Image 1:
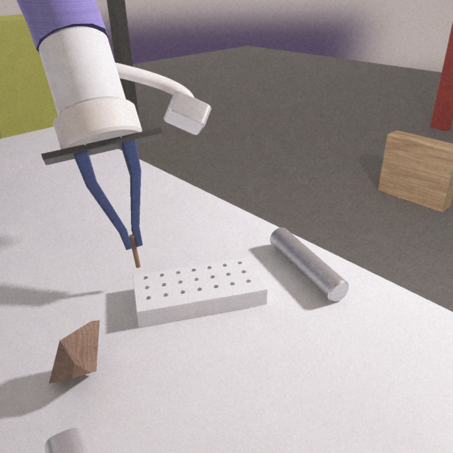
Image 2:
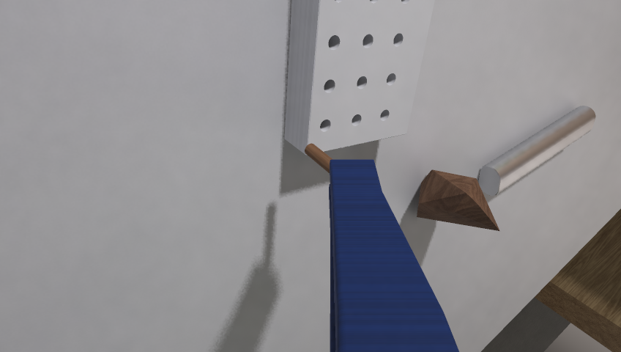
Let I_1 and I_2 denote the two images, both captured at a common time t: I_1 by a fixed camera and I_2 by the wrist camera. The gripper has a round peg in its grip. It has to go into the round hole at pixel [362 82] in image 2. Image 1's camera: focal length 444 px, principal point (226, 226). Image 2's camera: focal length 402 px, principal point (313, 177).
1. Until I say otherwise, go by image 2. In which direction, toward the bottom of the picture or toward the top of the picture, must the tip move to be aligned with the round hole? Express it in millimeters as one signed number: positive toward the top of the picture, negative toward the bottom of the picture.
32
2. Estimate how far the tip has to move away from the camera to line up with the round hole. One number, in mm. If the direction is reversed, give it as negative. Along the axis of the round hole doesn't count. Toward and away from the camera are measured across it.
13
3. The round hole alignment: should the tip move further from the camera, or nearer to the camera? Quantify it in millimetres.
Further, 13 mm
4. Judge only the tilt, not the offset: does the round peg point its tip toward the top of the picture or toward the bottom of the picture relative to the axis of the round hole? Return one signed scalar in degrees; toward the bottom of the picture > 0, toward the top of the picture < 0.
-2
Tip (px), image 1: (138, 266)
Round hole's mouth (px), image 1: (163, 284)
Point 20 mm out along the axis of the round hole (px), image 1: (161, 267)
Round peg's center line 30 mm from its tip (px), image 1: (132, 241)
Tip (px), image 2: (309, 149)
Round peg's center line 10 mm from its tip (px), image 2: (324, 161)
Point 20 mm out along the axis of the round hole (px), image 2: (396, 97)
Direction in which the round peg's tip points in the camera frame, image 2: [-0.55, -0.49, 0.67]
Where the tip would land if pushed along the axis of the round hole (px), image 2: (300, 142)
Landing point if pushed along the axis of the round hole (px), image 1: (139, 272)
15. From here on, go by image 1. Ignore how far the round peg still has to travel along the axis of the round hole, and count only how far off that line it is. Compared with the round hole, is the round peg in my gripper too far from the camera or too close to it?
It's too far from the camera.
